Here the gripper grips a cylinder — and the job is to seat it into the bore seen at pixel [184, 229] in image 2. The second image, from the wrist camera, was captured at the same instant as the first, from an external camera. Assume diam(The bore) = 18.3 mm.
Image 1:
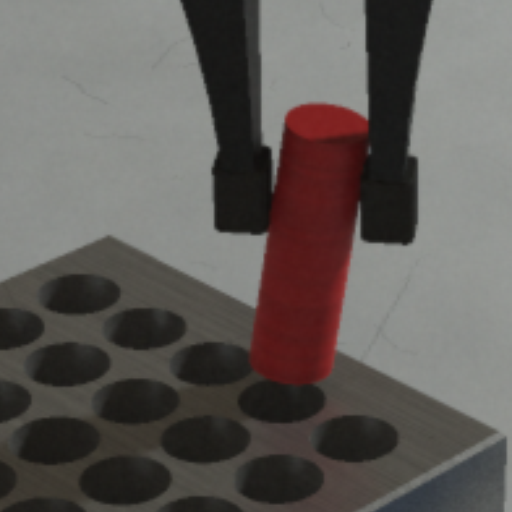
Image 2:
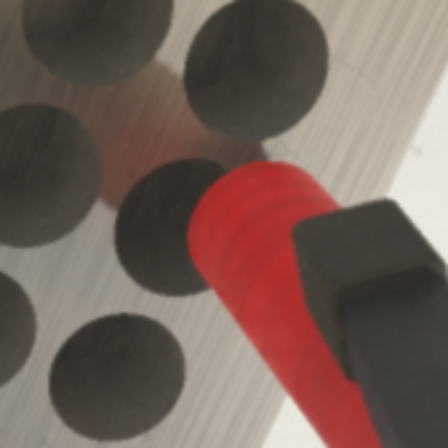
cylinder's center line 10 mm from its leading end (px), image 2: x=289, y=265
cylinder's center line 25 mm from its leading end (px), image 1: x=306, y=261
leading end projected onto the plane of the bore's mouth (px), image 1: x=290, y=381
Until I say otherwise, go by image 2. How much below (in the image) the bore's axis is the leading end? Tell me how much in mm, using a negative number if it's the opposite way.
-1.5
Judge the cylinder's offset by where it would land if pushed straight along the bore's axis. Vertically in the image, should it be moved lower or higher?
Lower
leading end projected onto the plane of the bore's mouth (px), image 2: x=244, y=214
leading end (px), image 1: x=290, y=361
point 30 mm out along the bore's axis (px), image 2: x=270, y=320
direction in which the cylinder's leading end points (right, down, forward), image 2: [-0.18, -0.48, 0.86]
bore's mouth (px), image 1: x=282, y=400
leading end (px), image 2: x=257, y=227
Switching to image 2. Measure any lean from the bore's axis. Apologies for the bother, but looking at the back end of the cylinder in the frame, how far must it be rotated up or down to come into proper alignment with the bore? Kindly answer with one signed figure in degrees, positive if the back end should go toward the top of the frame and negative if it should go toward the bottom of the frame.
+7°
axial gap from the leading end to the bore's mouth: 4.9 mm
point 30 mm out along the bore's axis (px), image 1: x=281, y=276
